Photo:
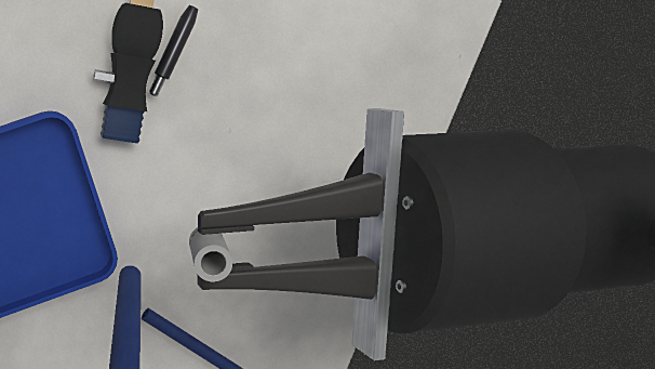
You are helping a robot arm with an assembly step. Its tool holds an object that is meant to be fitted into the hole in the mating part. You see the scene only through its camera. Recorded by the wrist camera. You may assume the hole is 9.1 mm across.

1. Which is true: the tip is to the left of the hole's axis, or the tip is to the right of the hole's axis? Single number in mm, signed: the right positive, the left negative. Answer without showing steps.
-30
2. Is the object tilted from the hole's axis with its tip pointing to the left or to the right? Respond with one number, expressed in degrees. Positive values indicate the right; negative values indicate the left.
0
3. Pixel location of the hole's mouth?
[213, 263]
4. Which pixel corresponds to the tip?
[130, 276]
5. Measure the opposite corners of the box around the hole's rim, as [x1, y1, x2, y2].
[201, 251, 225, 275]
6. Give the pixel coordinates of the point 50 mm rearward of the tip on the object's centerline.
[126, 328]
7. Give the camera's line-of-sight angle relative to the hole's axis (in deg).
18°
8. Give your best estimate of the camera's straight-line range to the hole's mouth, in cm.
26.5 cm
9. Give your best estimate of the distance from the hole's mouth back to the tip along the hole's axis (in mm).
7 mm
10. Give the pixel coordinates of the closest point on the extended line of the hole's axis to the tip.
[215, 269]
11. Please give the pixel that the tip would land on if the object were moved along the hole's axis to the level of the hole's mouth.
[130, 270]
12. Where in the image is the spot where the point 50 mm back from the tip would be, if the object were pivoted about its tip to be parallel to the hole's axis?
[126, 328]
